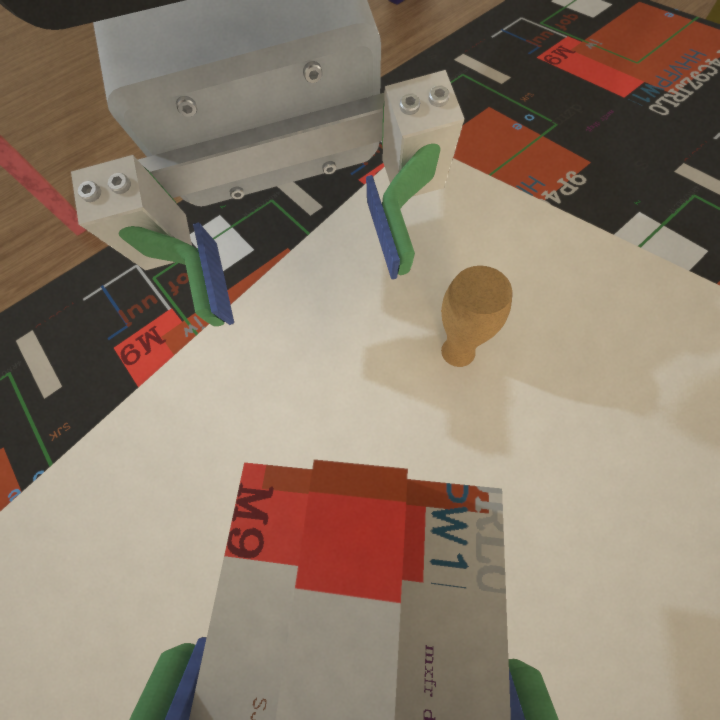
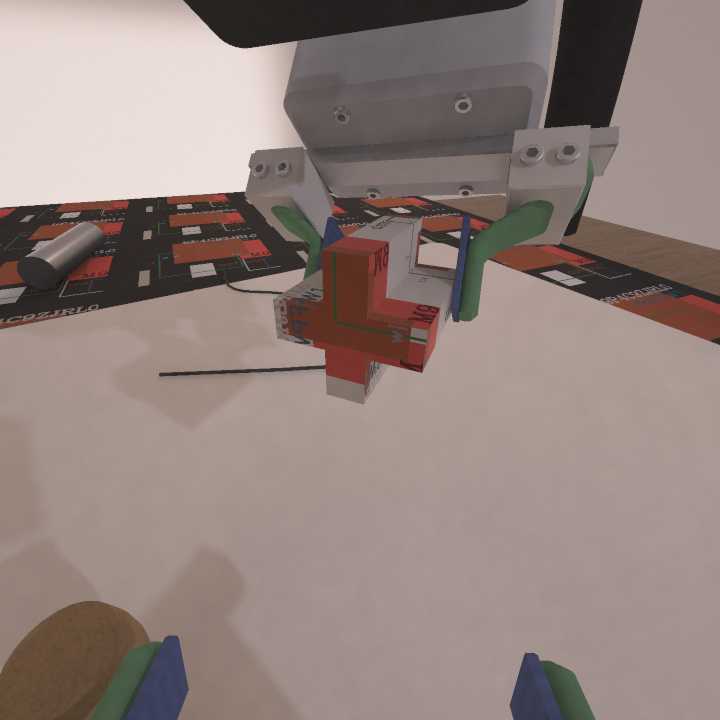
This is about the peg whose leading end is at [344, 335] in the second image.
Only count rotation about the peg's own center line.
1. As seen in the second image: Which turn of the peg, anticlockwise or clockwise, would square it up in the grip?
Anticlockwise

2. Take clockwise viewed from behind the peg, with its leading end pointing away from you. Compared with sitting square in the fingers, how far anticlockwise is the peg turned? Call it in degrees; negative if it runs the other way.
5

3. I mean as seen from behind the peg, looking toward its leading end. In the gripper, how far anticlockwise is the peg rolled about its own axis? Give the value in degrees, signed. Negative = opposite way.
5
